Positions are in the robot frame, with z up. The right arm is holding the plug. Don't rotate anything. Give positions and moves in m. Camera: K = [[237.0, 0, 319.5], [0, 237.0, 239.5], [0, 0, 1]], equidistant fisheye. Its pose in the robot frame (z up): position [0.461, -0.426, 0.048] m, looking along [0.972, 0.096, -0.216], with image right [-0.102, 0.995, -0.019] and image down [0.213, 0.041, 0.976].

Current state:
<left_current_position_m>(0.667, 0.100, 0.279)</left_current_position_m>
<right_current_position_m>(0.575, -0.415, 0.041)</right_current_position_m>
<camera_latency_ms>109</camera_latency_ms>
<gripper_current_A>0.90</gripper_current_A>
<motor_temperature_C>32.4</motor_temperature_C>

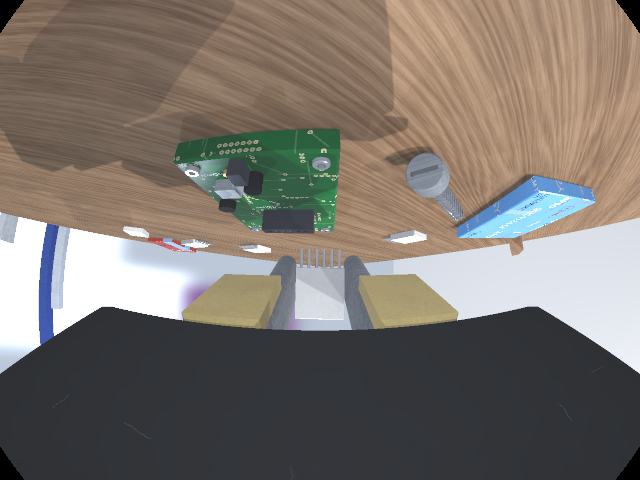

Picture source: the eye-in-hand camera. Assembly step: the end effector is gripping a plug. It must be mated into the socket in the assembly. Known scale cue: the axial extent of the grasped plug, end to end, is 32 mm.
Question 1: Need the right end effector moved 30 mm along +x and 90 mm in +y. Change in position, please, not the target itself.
(0.030, 0.090, 0.000)
